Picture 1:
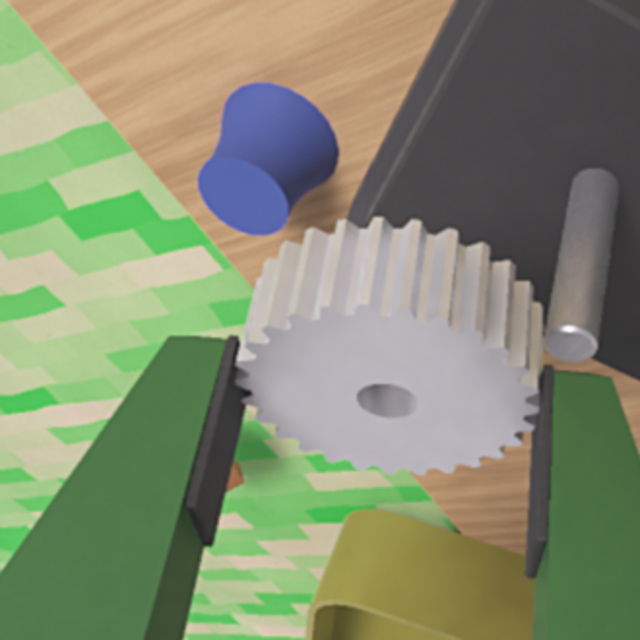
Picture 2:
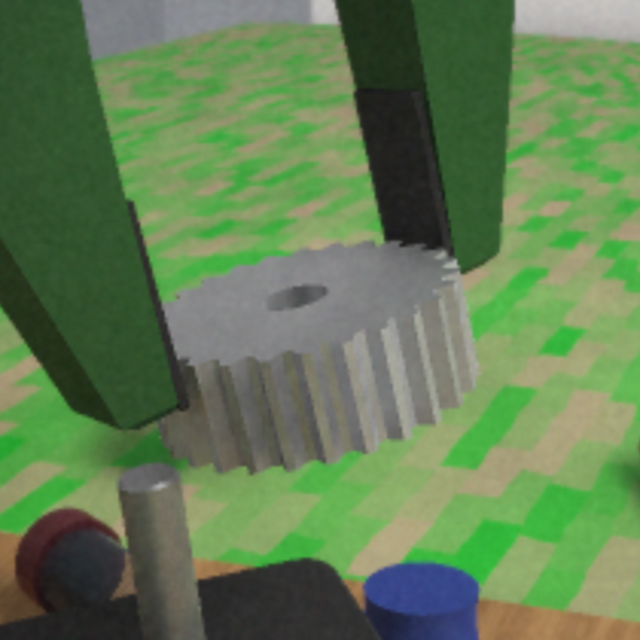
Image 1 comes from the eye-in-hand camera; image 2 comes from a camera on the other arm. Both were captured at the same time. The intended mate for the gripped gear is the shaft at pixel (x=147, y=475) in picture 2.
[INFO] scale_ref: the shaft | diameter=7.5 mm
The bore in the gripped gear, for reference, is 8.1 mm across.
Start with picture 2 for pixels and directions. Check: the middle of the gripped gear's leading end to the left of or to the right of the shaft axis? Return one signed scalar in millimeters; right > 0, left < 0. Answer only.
21
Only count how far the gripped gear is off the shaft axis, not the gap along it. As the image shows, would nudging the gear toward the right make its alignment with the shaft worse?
Yes
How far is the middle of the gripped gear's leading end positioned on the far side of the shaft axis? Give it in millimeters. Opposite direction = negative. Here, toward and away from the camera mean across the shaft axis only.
10
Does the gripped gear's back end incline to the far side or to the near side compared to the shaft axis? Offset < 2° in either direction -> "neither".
neither
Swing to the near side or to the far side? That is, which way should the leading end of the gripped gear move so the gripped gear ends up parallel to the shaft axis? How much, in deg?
Near side, 1°
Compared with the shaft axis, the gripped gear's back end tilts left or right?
Left
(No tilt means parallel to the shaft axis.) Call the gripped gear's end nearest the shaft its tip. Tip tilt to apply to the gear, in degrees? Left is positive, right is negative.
+7°
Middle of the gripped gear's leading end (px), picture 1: (399, 319)
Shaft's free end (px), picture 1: (569, 346)
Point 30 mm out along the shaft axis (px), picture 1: (539, 535)
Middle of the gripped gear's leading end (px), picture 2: (318, 398)
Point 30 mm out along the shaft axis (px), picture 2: (109, 225)
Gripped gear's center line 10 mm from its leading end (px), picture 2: (300, 323)
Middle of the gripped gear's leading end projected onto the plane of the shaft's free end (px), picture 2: (320, 417)
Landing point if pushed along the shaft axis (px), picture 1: (403, 306)
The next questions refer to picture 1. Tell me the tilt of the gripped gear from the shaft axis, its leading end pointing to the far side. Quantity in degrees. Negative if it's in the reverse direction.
-3
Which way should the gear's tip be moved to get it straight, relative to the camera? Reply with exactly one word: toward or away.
away
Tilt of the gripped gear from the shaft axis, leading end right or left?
Left
